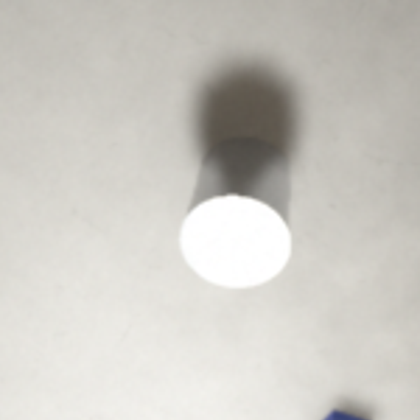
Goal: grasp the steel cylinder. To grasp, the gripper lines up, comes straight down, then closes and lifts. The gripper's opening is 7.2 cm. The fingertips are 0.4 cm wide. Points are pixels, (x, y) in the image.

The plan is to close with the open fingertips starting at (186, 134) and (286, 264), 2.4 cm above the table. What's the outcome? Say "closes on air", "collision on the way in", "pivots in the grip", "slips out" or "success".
success
